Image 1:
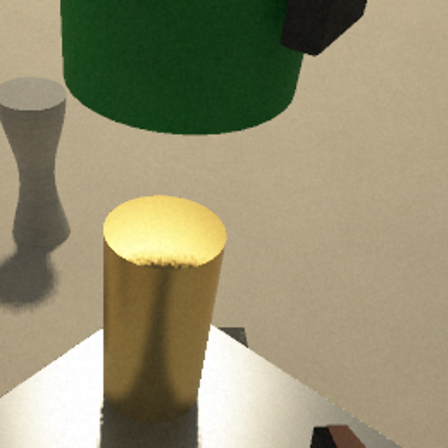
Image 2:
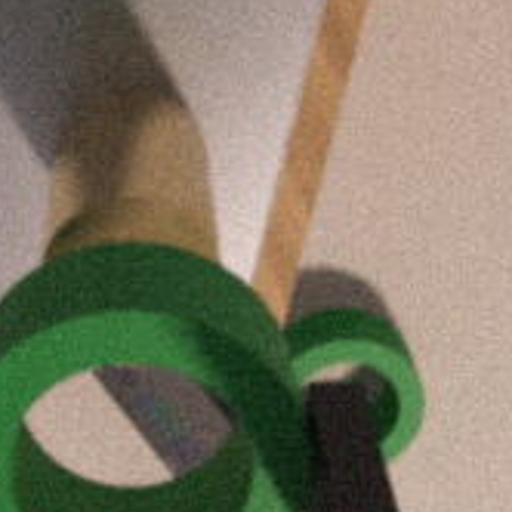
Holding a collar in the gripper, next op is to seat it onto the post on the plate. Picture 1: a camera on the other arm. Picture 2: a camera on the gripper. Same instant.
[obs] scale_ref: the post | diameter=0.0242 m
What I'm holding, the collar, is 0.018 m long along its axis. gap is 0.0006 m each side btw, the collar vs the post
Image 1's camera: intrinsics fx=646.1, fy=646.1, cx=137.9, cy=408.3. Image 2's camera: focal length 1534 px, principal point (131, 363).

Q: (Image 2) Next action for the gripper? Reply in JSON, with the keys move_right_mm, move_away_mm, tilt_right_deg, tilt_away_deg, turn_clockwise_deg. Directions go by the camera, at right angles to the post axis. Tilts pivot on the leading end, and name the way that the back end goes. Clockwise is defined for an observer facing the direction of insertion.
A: {"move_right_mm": 0.0, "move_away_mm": 0.0, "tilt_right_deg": 0, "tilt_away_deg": 0, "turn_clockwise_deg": 0}
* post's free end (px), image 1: (165, 230)
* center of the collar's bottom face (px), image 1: (179, 77)
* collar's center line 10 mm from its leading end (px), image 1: (185, 8)
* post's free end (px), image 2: (131, 283)
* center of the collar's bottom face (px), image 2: (131, 390)
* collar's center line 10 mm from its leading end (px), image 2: (131, 435)
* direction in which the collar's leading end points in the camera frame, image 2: [0.00, -0.46, 0.89]
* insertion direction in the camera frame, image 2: [0.00, -0.46, 0.89]
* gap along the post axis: 29 mm
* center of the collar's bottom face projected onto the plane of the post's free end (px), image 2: (130, 284)
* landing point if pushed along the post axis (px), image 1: (165, 230)
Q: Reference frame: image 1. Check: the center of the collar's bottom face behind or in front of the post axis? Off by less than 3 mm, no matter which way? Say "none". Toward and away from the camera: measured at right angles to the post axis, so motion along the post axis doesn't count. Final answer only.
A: none
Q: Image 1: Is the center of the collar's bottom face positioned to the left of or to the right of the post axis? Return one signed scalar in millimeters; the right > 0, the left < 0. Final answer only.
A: 0
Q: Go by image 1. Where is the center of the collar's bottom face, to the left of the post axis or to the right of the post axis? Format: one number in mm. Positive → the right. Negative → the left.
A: 0
